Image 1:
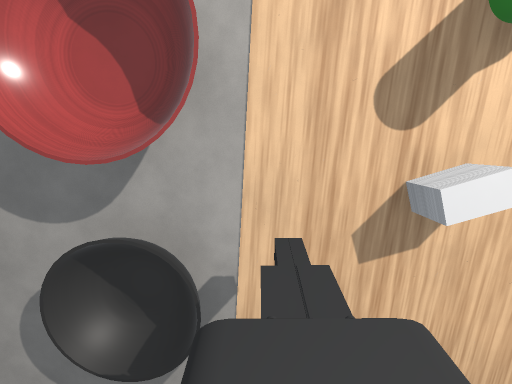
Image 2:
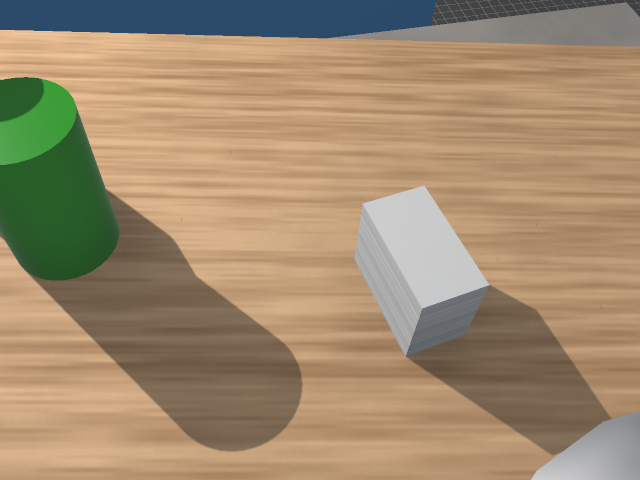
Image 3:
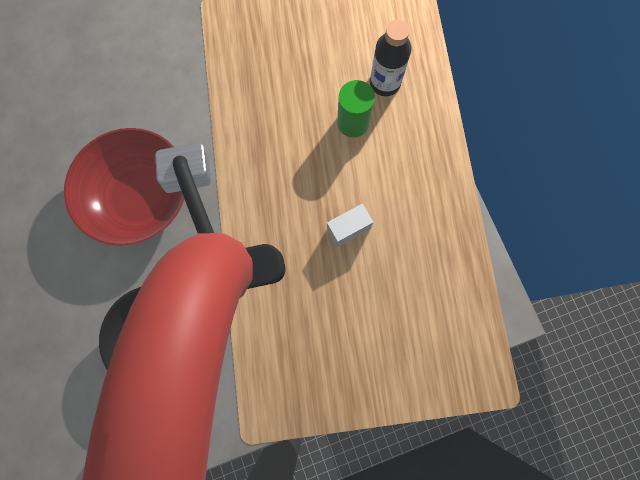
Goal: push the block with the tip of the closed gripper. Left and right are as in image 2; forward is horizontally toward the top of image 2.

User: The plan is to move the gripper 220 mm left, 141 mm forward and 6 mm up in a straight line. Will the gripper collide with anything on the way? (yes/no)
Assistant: yes
